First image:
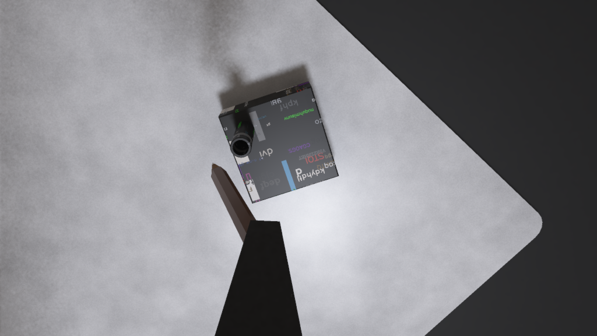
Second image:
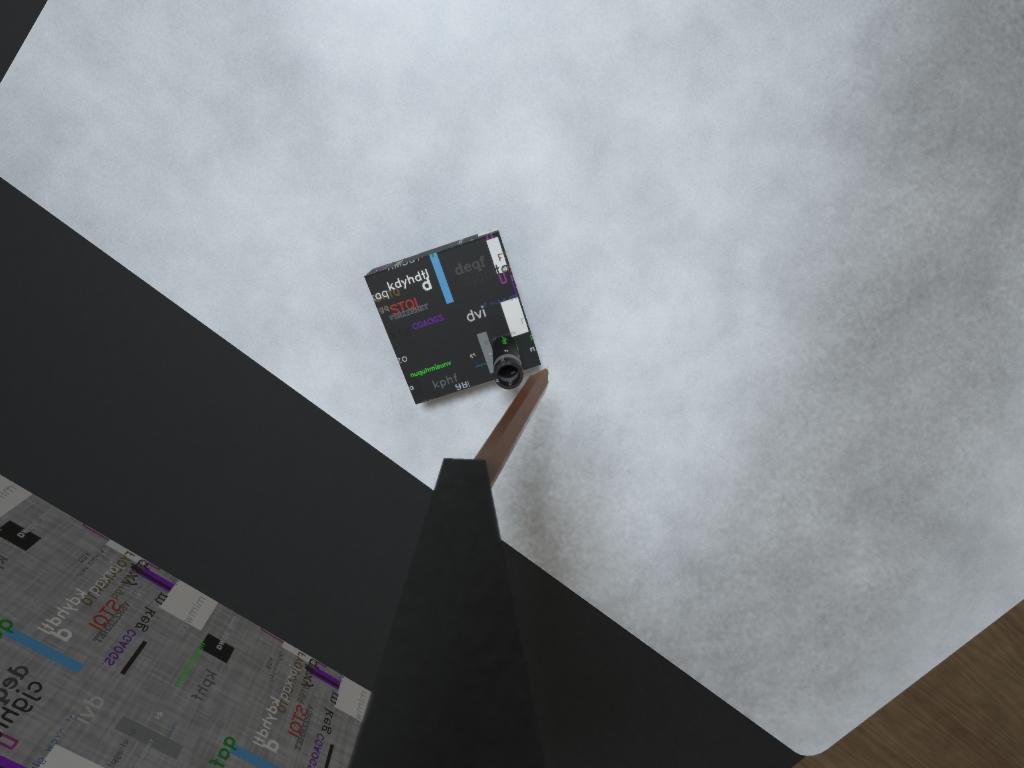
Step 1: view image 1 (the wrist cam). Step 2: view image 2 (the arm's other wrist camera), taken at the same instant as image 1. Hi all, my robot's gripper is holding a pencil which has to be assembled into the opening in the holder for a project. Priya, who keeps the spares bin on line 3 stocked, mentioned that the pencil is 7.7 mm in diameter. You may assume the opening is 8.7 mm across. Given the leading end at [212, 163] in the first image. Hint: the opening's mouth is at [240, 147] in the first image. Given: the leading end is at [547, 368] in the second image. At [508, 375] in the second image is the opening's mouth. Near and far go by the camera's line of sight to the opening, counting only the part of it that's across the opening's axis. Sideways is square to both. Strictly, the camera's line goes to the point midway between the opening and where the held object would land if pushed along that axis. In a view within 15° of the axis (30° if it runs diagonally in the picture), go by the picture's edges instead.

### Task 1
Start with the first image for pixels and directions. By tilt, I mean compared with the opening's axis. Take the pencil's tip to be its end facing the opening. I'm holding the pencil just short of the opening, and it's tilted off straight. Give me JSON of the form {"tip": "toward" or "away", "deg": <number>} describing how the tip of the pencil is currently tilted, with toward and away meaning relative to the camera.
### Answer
{"tip": "away", "deg": 6.8}

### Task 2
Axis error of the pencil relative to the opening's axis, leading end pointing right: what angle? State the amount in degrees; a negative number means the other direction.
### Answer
-15.2

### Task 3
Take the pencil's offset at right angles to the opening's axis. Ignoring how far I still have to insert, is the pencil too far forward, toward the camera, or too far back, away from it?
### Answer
It's too far back.

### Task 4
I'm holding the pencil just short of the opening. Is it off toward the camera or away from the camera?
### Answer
It's off away from the camera.

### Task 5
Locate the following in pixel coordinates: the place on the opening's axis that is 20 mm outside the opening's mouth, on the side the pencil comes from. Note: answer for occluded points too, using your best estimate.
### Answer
[237, 159]

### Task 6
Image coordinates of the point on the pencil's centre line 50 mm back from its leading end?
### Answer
[231, 198]

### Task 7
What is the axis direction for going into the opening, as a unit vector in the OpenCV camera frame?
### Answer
[-0.05, -0.33, 0.94]

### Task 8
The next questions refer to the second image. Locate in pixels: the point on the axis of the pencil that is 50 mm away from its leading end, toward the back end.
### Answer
[515, 420]

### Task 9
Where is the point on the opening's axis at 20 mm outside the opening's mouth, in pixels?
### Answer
[510, 393]

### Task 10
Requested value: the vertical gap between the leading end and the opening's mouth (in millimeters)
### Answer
8.8 mm

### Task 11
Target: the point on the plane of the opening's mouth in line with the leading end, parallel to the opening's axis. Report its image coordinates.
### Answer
[545, 361]

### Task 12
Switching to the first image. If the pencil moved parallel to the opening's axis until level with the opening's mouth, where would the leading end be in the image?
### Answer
[215, 158]
